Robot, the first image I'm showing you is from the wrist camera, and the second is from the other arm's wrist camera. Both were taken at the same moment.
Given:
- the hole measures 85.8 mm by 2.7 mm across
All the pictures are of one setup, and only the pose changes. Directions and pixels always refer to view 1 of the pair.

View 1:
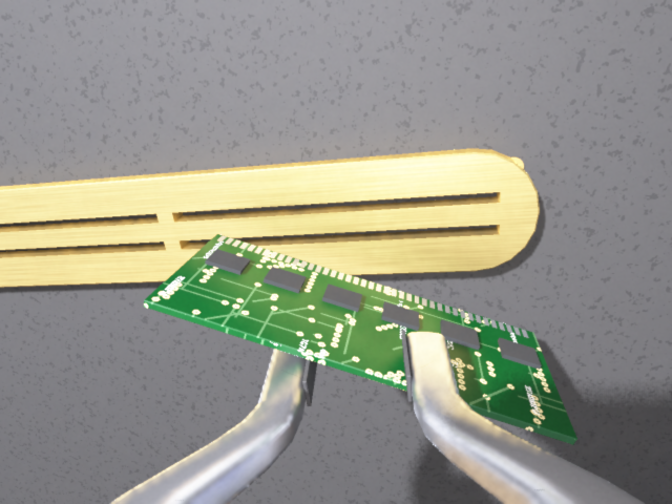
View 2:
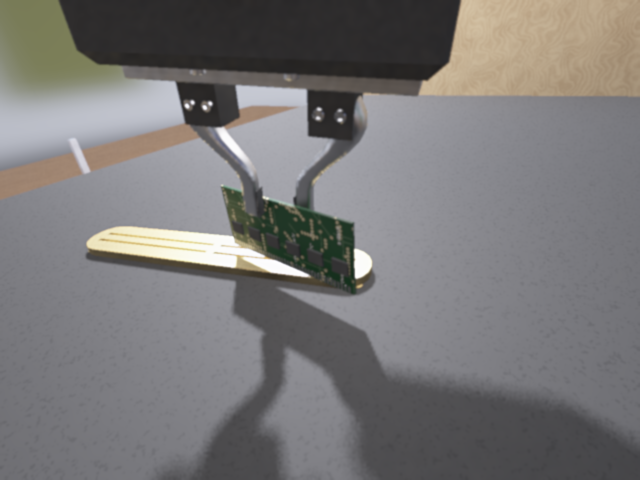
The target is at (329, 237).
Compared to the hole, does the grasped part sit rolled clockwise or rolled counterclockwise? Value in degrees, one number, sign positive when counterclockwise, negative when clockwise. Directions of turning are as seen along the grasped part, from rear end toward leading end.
-21

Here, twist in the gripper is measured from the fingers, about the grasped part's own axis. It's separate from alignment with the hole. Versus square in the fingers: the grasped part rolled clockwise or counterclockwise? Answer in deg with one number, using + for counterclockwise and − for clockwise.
-22
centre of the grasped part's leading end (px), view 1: (372, 284)
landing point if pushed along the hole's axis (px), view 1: (374, 275)
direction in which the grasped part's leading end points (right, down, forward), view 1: [0.16, -0.38, 0.91]
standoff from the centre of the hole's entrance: 5.5 mm

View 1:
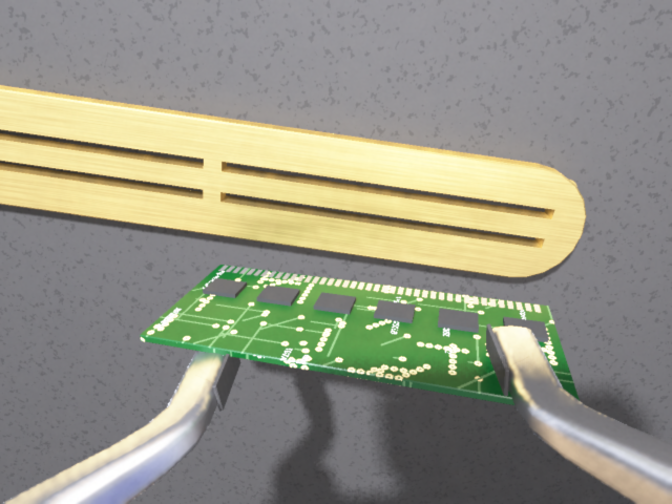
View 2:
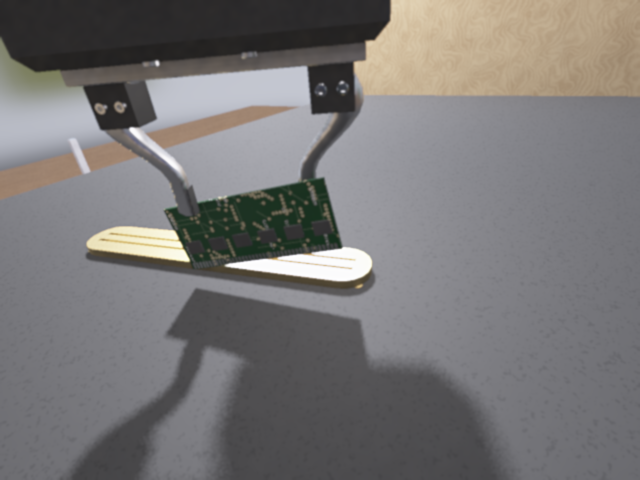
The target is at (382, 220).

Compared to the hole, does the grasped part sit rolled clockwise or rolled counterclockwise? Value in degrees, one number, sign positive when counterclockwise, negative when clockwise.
7

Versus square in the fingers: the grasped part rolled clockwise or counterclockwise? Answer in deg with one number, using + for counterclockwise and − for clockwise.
-8
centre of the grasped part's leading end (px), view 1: (371, 285)
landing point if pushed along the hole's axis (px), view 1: (371, 268)
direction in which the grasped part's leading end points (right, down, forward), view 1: [0.24, -0.38, 0.89]
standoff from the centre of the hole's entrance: 9.9 mm

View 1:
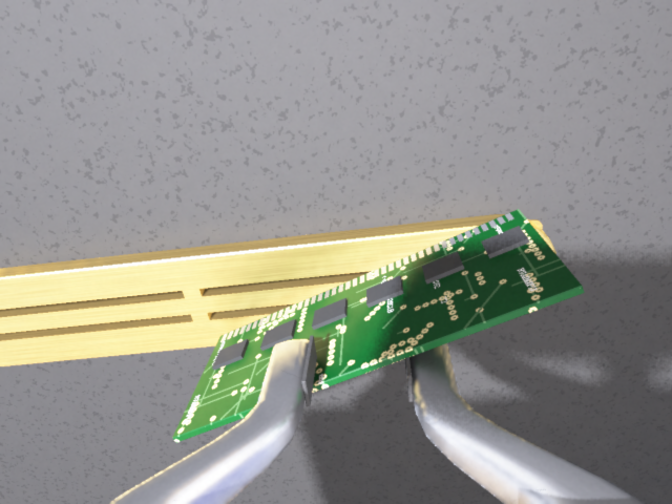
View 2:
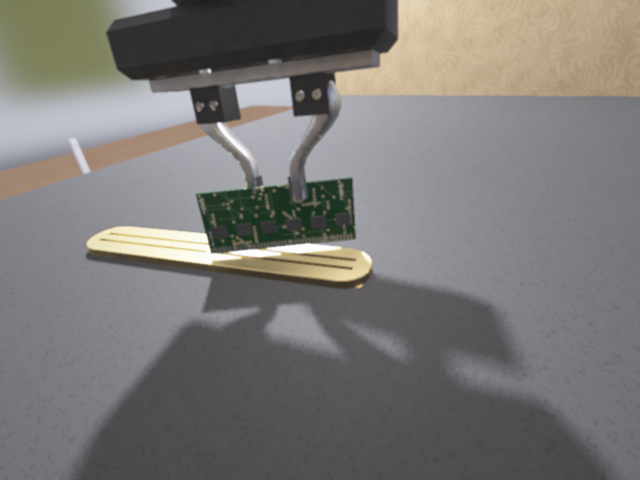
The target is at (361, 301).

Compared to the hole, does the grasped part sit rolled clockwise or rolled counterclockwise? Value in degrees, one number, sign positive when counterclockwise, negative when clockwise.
21

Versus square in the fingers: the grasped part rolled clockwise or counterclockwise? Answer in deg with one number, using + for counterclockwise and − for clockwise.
21
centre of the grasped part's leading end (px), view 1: (357, 279)
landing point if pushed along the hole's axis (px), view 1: (357, 273)
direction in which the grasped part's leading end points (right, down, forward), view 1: [0.06, -0.43, 0.90]
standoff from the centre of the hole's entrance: 3.2 mm

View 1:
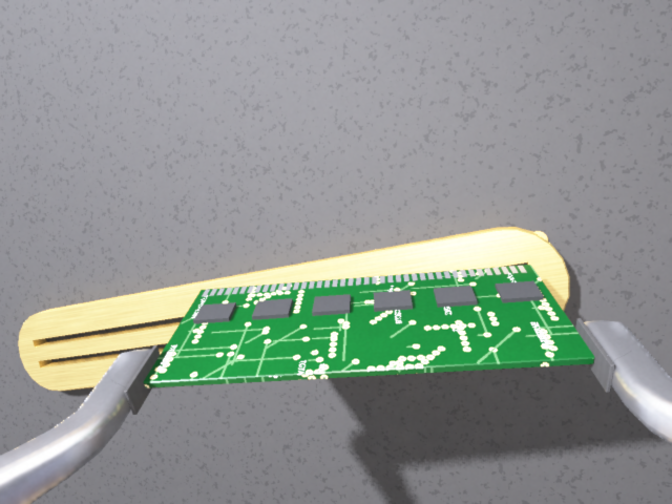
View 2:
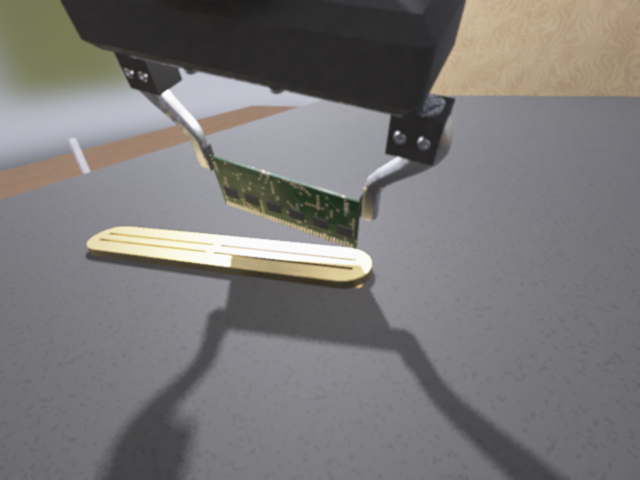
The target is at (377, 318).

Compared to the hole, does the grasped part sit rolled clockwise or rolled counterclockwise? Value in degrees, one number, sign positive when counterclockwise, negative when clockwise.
-9

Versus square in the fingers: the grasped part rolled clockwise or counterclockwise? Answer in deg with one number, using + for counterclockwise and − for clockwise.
0
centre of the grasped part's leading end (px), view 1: (360, 279)
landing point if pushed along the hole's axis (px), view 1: (372, 269)
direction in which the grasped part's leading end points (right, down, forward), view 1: [0.06, -0.43, 0.90]
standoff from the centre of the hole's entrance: 14.8 mm
